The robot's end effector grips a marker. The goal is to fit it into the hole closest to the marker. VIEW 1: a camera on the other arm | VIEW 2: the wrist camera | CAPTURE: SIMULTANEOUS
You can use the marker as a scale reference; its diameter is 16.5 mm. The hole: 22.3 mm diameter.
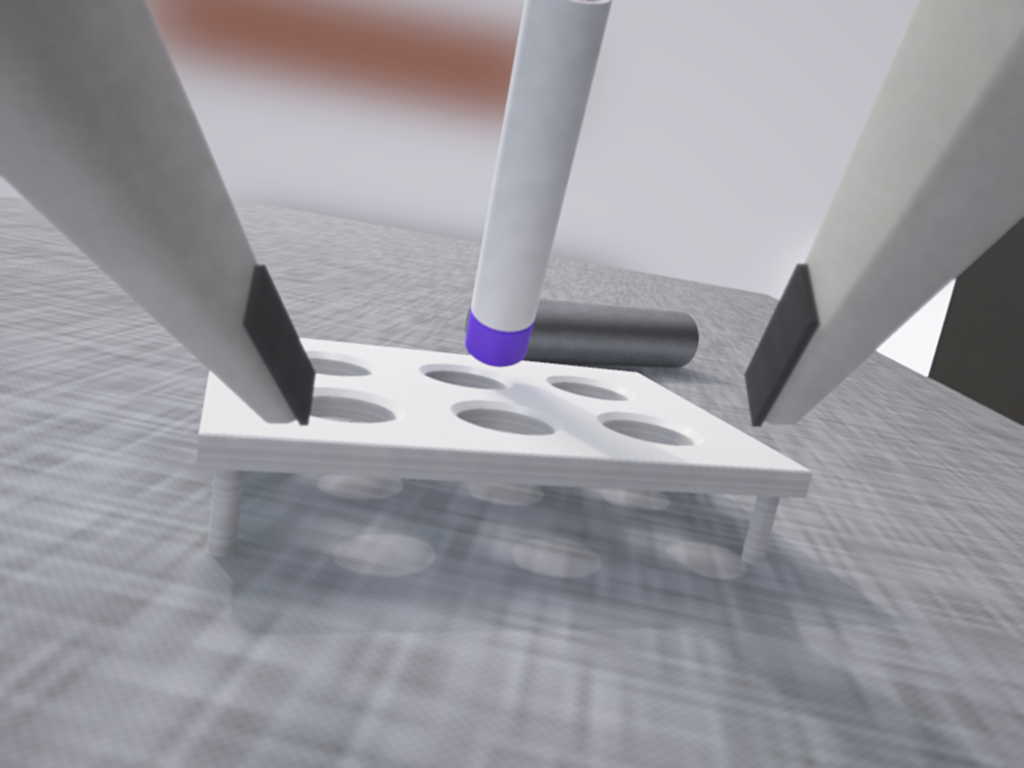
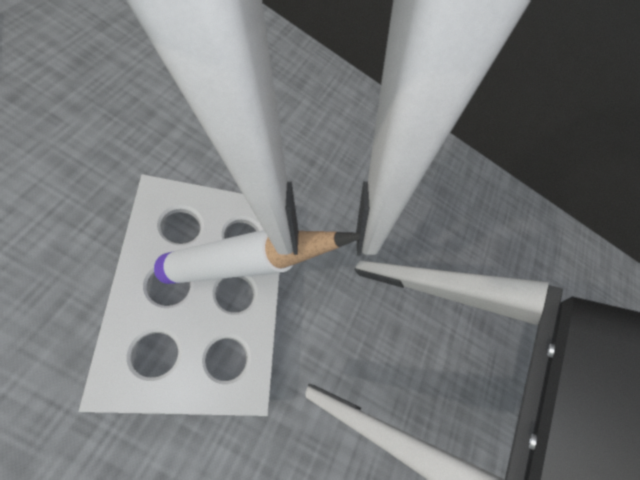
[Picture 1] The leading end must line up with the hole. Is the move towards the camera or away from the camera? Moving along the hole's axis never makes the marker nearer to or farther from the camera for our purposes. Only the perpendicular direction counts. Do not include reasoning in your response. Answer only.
Towards
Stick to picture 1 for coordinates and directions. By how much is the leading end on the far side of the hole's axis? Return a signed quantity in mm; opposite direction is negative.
3.2
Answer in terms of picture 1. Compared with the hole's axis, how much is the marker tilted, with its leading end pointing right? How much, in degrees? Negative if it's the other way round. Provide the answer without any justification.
-1
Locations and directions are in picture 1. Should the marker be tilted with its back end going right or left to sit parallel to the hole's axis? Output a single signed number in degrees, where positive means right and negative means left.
-1
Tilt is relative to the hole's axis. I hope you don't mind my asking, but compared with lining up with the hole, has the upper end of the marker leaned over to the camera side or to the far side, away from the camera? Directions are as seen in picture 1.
Camera side
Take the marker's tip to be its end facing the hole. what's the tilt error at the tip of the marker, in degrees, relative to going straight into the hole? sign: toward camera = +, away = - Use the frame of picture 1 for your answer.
-29°
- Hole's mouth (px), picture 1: (466, 375)
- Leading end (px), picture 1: (495, 349)
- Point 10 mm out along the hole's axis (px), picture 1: (472, 338)
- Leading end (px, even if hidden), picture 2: (168, 268)
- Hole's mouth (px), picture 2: (168, 284)
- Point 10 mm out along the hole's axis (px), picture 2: (168, 280)
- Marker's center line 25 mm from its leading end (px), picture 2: (191, 264)
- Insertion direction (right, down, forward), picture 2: [-0.33, 0.37, 0.87]
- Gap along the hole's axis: 7.7 mm
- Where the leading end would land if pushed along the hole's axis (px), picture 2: (169, 272)
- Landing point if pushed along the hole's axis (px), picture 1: (490, 377)
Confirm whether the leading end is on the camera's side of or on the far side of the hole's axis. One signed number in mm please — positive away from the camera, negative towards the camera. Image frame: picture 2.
7.0
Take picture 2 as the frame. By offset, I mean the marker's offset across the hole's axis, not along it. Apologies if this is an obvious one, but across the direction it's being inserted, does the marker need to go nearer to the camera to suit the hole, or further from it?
nearer
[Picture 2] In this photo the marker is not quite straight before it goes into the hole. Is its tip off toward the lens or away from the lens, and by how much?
Away from the lens, 15°
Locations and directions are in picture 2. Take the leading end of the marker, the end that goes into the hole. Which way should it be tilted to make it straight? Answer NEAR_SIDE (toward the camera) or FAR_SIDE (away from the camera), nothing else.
NEAR_SIDE
